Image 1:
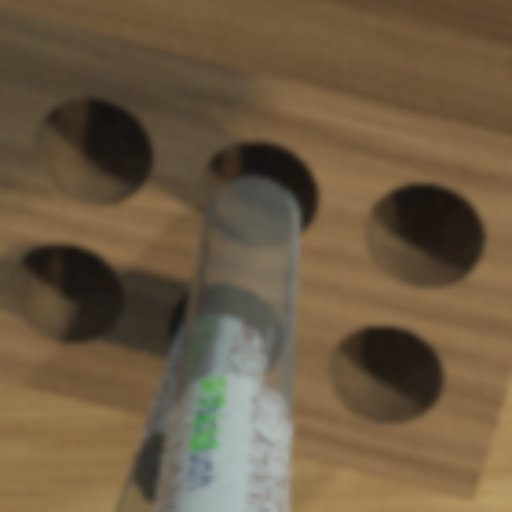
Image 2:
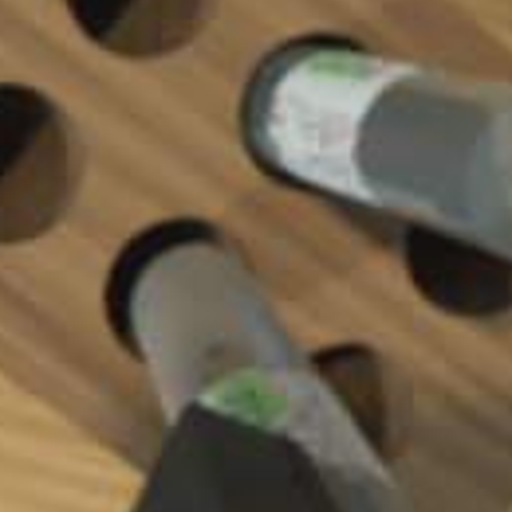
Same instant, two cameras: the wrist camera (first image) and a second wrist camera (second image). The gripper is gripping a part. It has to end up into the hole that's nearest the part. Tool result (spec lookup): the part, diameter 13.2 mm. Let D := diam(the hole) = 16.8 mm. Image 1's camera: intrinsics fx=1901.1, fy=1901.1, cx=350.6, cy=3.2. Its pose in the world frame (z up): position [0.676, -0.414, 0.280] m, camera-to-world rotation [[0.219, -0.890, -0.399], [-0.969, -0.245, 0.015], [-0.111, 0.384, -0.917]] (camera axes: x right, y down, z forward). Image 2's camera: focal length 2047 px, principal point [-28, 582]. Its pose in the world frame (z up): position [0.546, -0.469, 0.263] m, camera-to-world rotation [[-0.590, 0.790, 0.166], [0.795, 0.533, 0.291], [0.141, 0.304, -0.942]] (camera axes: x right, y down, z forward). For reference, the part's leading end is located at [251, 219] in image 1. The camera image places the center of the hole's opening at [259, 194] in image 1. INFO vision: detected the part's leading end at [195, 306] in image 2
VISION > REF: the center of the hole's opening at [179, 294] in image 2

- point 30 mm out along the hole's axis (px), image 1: [221, 309]
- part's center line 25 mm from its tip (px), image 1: [243, 304]
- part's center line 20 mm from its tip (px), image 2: [216, 349]
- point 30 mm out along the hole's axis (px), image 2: [256, 349]
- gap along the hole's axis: 7.1 mm
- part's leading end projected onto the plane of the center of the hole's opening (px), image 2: [179, 294]
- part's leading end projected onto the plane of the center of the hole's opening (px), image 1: [259, 194]
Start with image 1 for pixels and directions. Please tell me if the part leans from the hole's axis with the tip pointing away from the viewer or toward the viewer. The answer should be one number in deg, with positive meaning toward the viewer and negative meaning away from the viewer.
-6.6
